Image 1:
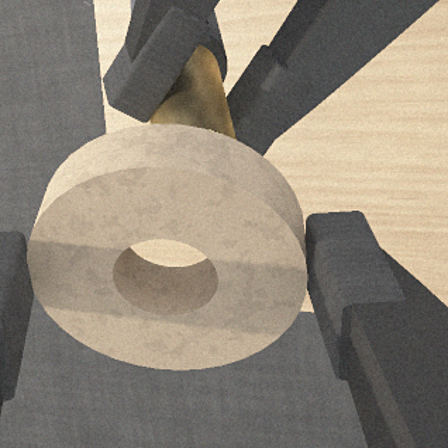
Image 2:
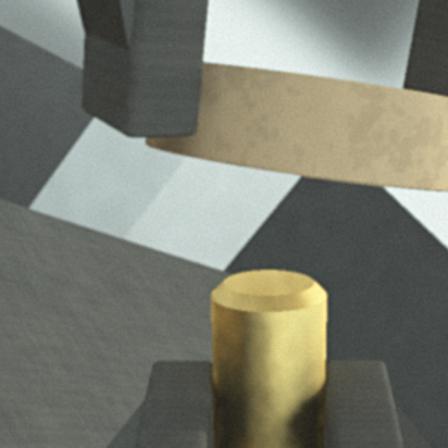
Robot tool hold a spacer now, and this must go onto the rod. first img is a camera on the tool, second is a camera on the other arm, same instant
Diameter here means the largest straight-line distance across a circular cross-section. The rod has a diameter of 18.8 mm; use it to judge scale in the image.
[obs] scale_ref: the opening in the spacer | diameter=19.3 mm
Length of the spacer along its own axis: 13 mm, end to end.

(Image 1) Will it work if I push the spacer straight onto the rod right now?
Not yet. Swing the spacer's back end 9.3 degrees to the right, pivoting on its leading end. Shift the spacer 7.1 mm to the right. Then push it straight on.
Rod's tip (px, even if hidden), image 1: (198, 170)
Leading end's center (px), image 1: (171, 231)
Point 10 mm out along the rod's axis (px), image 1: (203, 200)
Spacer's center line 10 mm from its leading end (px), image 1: (166, 267)
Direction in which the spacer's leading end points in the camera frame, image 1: [0.10, -0.58, 0.81]
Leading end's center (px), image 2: (303, 166)
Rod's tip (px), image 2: (268, 282)
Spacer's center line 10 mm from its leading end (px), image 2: (313, 103)
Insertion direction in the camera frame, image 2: [0.00, 0.96, 0.28]
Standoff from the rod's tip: 18.2 mm
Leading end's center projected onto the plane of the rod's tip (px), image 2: (302, 275)
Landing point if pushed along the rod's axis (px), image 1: (165, 173)

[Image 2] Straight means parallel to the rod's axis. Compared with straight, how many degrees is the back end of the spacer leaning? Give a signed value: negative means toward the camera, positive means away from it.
+5.0°

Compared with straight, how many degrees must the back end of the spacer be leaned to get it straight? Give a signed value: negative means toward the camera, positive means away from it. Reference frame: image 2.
-5.0°

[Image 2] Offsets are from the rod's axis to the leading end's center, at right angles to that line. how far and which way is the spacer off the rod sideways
5.5 mm right

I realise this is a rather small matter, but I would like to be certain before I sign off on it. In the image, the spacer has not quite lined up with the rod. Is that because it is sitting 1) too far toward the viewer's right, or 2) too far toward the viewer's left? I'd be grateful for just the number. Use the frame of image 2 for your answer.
1
